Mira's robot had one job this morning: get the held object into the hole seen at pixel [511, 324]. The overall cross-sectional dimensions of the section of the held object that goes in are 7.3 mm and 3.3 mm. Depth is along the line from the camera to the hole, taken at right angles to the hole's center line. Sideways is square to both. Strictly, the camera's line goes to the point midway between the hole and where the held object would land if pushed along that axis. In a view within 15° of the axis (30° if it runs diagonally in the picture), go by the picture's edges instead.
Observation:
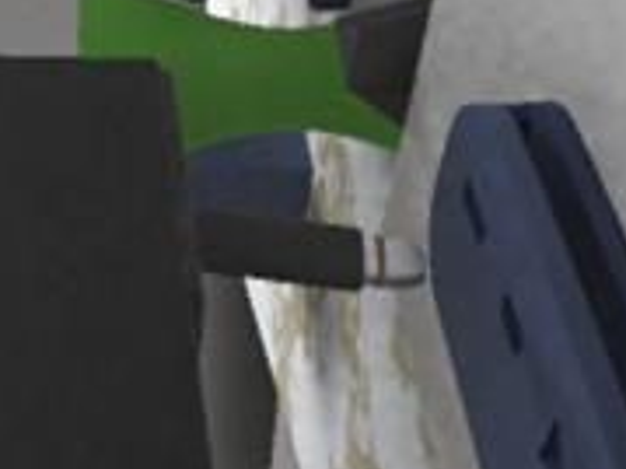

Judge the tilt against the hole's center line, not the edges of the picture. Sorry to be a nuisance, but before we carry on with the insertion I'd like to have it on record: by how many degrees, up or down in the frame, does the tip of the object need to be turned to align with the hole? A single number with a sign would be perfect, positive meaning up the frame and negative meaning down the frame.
+9°
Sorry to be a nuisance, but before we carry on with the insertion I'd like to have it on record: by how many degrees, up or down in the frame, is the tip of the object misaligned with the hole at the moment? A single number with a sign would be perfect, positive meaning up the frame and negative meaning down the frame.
-9°
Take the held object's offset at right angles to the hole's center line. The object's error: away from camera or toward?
Away from the camera.
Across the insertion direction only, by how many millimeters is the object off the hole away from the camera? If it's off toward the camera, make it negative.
+5 mm
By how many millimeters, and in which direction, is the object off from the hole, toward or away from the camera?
5 mm away from the camera
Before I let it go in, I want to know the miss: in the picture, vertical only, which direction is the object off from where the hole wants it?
Up
